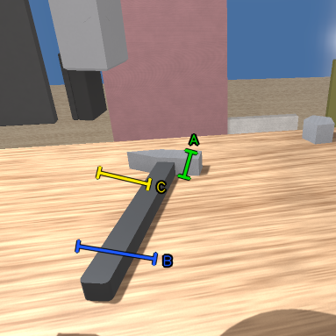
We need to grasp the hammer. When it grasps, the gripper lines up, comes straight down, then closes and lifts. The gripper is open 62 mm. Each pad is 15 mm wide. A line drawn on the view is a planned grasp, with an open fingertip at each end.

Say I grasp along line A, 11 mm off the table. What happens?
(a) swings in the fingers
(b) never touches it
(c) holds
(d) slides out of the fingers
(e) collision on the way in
c
